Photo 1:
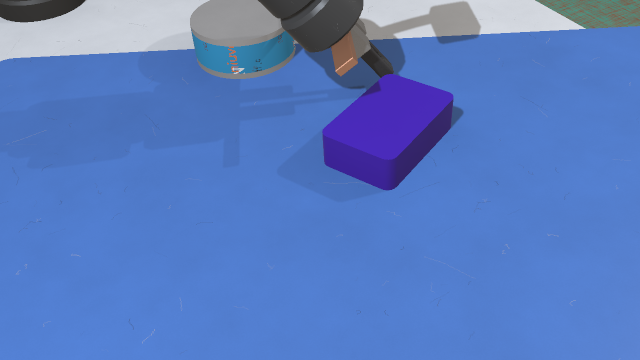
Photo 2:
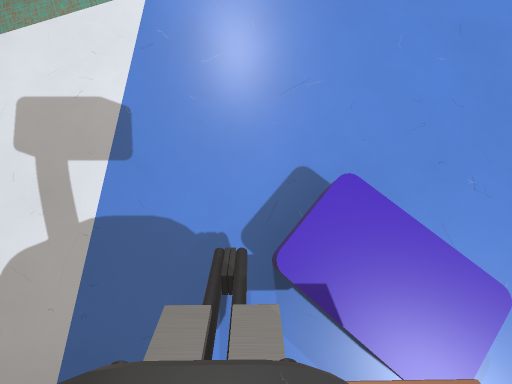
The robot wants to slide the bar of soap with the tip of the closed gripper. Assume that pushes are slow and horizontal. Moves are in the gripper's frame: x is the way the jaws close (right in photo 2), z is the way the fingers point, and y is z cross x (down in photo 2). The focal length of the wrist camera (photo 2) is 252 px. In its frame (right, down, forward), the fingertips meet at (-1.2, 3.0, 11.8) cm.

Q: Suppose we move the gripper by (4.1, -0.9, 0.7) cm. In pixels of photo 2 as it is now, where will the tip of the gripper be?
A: (317, 231)

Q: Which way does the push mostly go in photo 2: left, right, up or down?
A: right

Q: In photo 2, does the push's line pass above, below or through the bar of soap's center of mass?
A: Above it

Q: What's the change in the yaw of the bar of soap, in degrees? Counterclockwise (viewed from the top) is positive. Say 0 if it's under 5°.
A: -14

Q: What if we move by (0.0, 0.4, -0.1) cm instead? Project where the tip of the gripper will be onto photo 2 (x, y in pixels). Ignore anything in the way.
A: (231, 264)

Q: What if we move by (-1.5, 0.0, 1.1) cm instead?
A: (202, 243)

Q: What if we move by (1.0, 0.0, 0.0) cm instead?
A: (252, 256)

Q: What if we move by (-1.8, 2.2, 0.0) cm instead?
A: (197, 292)

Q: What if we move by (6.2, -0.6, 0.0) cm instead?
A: (363, 245)

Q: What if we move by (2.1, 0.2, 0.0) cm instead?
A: (275, 259)
